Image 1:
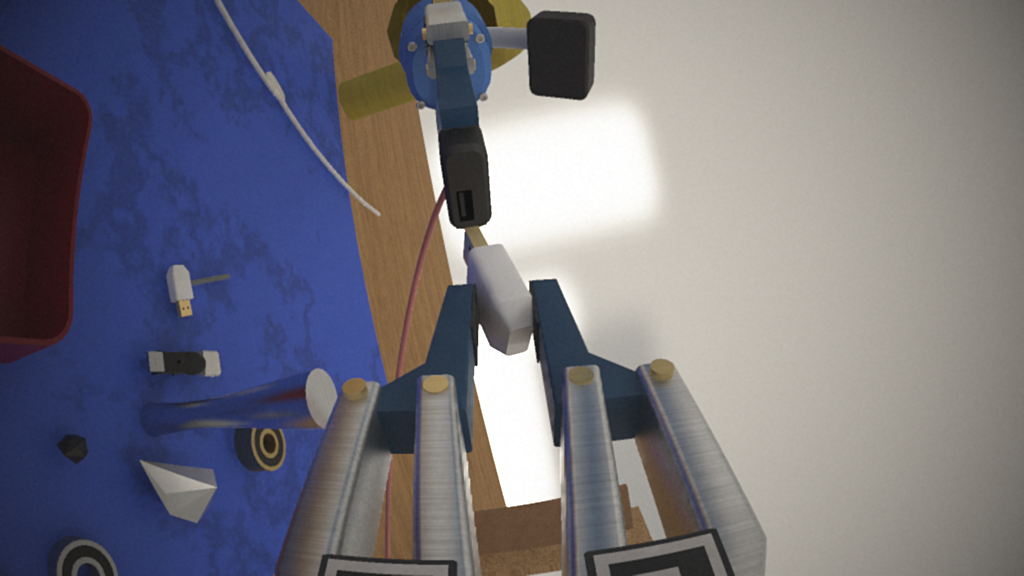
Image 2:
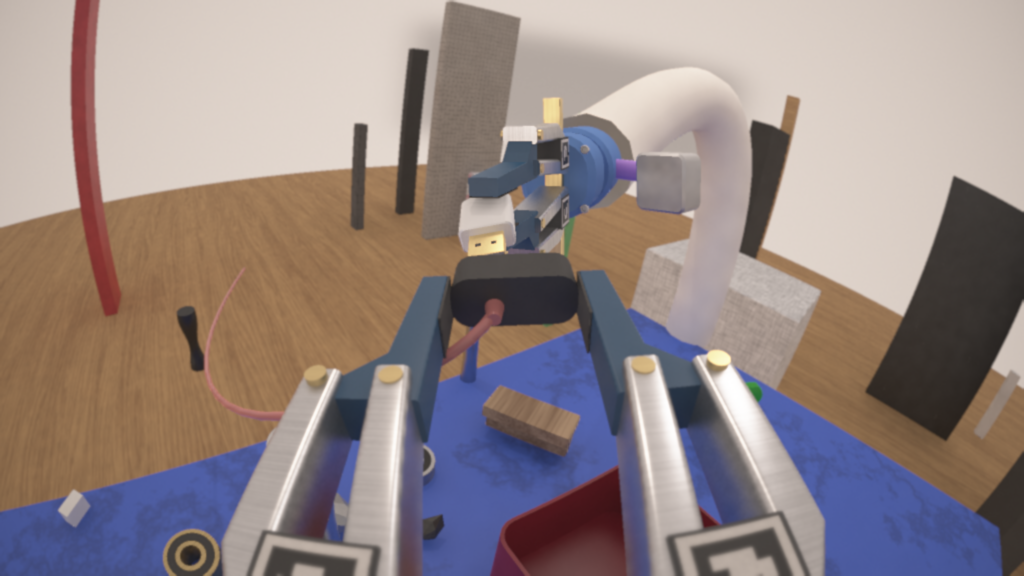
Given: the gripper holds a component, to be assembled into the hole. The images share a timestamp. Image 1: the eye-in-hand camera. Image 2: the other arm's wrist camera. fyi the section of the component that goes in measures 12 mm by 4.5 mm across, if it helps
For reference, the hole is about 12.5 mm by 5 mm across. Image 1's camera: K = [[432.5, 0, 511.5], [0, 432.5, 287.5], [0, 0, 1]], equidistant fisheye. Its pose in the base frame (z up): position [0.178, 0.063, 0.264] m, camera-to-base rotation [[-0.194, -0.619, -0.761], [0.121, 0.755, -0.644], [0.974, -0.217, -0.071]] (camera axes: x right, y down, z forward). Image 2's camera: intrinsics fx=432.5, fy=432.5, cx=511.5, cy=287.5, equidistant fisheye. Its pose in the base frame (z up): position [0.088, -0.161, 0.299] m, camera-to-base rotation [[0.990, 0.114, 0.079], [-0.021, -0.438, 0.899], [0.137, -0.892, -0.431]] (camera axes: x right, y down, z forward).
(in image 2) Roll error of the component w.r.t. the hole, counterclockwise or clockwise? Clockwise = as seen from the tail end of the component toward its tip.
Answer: Clockwise
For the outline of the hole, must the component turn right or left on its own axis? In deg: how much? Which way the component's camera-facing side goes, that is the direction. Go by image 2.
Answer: Right, 9°
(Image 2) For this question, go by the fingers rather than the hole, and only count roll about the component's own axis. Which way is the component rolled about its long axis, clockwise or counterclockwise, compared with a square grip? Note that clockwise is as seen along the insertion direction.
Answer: Clockwise
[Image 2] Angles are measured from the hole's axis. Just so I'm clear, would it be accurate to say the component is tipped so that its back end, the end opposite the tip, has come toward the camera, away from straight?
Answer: Yes
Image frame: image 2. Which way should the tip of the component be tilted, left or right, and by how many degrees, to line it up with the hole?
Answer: Left, 2 degrees
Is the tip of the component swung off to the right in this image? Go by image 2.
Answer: Yes.
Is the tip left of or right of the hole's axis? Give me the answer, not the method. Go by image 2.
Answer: Left
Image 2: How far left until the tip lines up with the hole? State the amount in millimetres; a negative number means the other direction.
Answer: -3
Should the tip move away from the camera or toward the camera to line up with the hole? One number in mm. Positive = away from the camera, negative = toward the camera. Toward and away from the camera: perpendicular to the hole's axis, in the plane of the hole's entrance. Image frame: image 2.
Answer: 0
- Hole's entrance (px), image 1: (465, 206)
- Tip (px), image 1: (470, 241)
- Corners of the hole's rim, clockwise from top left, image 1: (455, 191), (471, 189), (474, 219), (459, 222)
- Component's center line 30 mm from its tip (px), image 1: (507, 316)
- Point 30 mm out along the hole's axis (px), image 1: (476, 273)
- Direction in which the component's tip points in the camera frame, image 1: [-0.37, -0.71, 0.60]
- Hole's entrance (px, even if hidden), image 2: (495, 278)
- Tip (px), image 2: (487, 259)
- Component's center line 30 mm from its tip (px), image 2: (487, 211)
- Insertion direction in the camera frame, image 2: [0.01, 0.49, -0.87]
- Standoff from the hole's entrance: 14 mm
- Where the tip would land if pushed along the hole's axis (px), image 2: (485, 279)
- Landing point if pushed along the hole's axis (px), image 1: (466, 213)
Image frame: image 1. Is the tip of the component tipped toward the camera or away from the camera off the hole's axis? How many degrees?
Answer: Toward, 1°
